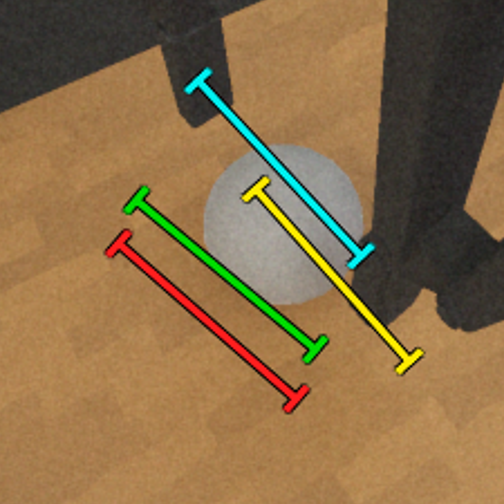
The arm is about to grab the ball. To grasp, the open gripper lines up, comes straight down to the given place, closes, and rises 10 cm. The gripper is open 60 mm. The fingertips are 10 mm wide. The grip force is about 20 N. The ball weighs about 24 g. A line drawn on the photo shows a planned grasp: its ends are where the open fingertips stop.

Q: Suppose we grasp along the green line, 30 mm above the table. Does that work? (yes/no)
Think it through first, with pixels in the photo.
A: Open fingertips: (136, 200) and (315, 349)
Way in: clear.
The fingers overlap it by 4 mm from their tips.
They meet a corner or a slope.
That's too steep for friction to hold.
Answer: no
